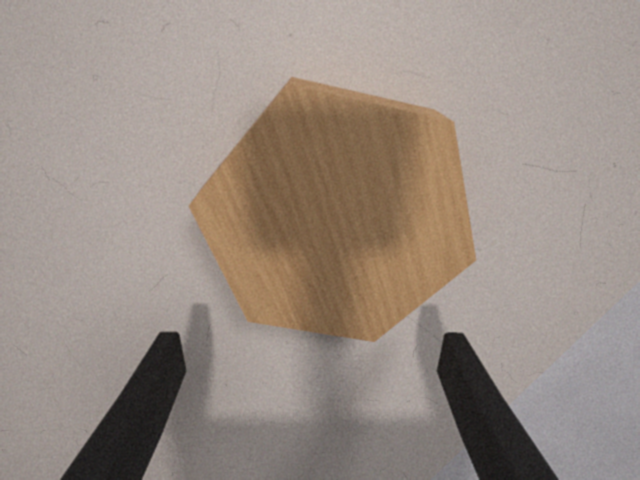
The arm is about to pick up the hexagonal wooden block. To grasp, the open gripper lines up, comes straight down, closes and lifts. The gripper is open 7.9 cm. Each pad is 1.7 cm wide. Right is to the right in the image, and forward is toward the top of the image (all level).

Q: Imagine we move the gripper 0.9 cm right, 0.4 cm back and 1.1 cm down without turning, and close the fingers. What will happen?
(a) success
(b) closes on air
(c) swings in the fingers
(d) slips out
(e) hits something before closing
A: b
